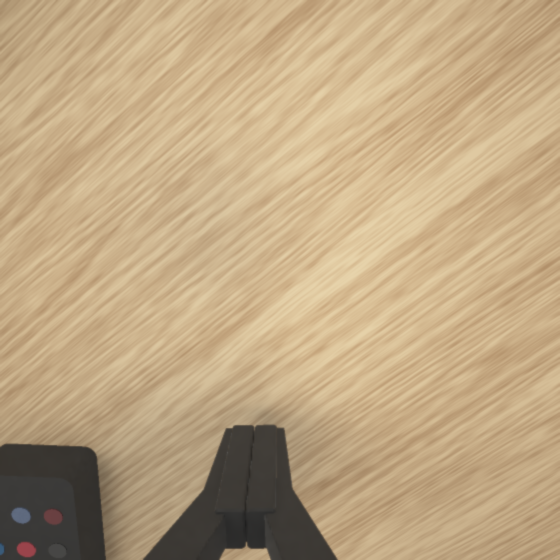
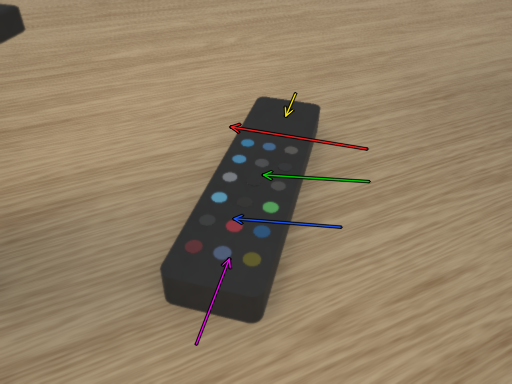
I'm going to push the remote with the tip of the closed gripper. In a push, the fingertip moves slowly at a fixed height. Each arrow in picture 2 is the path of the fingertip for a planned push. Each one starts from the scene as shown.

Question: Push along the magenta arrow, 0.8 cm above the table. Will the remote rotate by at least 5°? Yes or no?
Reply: No

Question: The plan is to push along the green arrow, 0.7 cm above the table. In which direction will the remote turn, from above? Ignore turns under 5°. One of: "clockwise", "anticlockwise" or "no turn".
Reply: anticlockwise

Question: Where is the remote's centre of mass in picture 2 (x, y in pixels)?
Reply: (259, 180)
